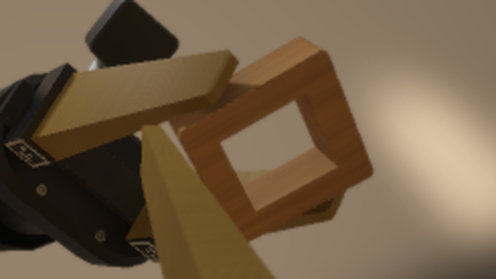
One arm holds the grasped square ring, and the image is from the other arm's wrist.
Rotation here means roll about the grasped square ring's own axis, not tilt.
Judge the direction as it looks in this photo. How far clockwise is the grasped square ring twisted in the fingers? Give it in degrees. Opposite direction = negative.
16

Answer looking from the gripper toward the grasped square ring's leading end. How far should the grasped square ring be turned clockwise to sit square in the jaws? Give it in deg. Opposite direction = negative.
16

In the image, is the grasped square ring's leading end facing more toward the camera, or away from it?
Toward

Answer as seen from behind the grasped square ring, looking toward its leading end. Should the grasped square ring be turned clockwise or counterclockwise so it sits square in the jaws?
Clockwise
